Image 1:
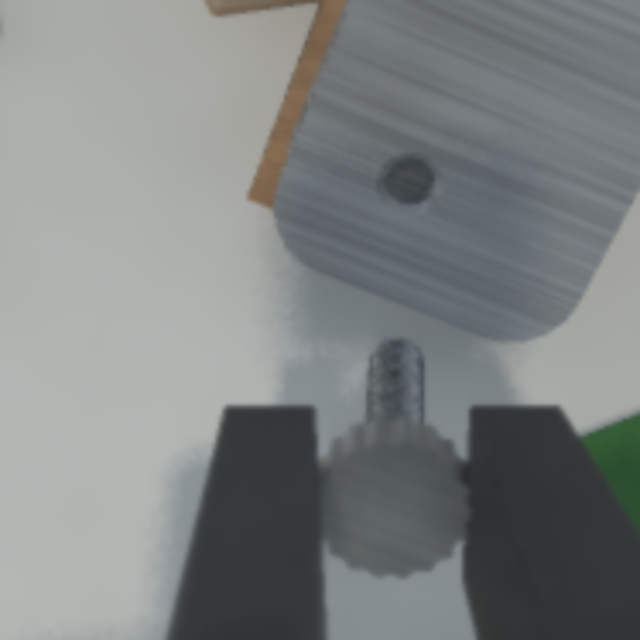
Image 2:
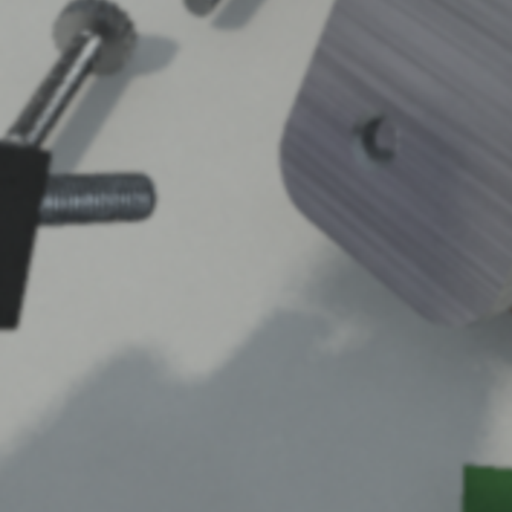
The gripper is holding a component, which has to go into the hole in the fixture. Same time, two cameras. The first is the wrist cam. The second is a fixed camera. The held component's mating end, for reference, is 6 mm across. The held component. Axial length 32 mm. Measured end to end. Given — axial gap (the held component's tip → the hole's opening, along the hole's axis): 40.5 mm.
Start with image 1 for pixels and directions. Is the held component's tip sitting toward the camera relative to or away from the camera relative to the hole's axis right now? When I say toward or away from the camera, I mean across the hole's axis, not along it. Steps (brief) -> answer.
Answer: Image 1: leading end at (396, 360), hole at (409, 184)
Image 2: leading end at (142, 196), hole at (374, 140)
Let g be the gap along the axis, d the offset away from image 1's camera, and s the offset to the right in image 1
s ≈ -0.5 mm
In image 1 it looks 18.9 mm out along the axis: 0.32 g + 0.95 d = 18.9
In image 2 it looks 27.7 mm out along the axis: 0.65 g + 0.14 d - 0.74 s = 27.7
Solving: g = 40.7 mm, d = 6.2 mm
Final answer: away
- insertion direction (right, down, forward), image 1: [0.09, -0.47, 0.88]
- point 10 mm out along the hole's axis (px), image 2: (324, 141)
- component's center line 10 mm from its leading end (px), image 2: (76, 199)
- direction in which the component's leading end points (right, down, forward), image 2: [0.69, 0.08, 0.72]
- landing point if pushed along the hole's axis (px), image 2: (366, 184)
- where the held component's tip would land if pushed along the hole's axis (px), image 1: (403, 229)
